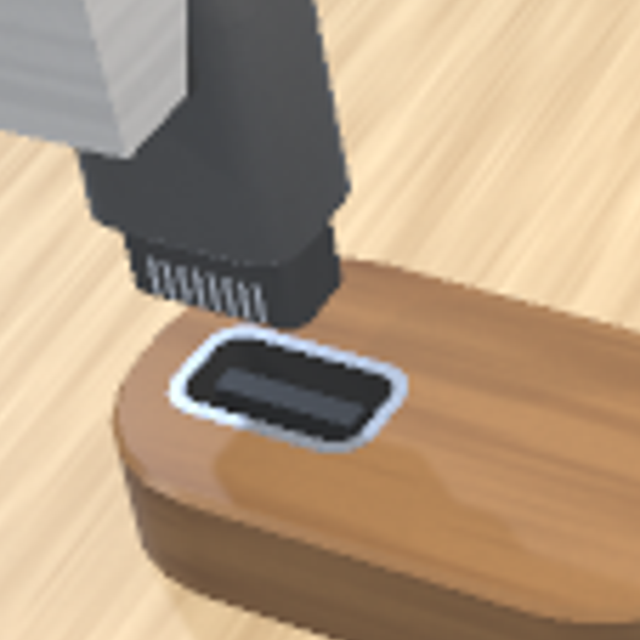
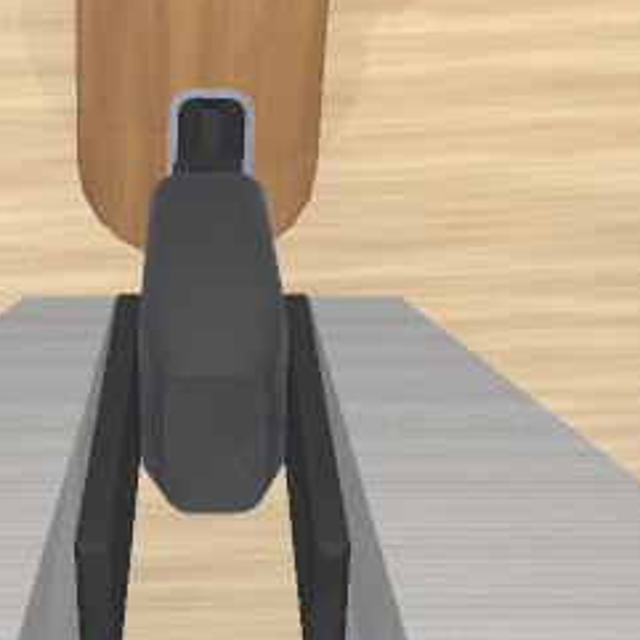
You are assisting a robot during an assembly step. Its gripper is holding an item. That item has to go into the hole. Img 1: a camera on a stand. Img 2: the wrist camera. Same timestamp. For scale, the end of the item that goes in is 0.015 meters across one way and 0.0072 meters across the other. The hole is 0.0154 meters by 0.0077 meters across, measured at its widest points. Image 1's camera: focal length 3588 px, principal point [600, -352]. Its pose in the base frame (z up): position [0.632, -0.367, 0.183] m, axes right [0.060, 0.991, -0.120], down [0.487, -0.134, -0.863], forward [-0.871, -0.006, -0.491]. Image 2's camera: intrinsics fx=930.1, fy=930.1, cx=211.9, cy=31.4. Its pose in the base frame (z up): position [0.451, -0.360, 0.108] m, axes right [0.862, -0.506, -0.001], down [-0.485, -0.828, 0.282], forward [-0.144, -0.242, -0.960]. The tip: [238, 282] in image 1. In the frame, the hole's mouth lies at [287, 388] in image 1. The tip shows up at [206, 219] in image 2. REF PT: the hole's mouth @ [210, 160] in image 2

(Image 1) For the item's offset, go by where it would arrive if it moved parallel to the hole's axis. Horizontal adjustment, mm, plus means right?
1.9 mm
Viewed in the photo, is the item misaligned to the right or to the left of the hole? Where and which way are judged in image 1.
Left
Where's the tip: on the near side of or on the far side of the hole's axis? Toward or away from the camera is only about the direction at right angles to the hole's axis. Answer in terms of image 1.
far side
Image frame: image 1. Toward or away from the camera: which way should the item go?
Toward the camera
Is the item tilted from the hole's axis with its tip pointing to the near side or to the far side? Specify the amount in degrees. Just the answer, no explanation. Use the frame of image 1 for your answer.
far side, 2 degrees
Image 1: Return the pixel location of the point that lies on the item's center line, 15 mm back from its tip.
[203, 120]
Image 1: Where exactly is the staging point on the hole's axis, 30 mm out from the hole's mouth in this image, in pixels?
[217, 57]
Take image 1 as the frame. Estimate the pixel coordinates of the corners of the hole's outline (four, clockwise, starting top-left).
[230, 331], [403, 380], [348, 448], [172, 396]
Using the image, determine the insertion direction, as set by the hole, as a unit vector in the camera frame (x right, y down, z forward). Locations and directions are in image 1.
[0.12, 0.86, 0.49]
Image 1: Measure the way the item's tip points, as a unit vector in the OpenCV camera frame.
[0.11, 0.85, 0.52]
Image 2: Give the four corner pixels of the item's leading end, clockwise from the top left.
[172, 153], [241, 153], [239, 281], [173, 282]
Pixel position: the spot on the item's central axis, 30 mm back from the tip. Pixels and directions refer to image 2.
[213, 400]
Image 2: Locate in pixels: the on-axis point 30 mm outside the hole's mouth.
[209, 308]
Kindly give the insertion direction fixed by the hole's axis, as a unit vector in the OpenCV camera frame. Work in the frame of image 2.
[0.00, -0.28, 0.96]
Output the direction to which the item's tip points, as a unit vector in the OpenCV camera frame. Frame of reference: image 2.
[-0.02, -0.26, 0.96]
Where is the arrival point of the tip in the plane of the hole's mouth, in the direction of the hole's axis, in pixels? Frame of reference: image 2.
[207, 182]
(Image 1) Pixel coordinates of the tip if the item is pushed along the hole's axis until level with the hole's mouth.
[259, 377]
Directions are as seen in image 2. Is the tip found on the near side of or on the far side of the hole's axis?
far side
